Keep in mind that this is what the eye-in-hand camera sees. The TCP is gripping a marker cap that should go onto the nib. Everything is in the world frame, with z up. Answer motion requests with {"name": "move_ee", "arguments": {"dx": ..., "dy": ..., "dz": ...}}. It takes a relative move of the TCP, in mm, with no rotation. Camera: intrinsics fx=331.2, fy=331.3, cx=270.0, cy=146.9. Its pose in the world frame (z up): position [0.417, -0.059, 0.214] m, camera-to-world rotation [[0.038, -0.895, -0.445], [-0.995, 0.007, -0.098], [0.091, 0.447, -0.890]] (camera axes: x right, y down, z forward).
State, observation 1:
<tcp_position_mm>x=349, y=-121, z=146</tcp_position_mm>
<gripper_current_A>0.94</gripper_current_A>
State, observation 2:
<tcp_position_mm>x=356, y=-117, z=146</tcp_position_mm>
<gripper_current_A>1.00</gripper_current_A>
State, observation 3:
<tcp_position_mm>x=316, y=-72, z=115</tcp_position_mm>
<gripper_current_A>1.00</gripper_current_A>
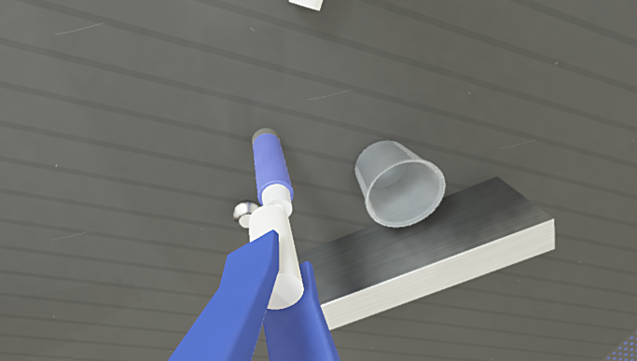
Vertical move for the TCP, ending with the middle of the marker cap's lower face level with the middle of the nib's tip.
{"name": "move_ee", "arguments": {"dx": 0, "dy": 0, "dz": -2}}
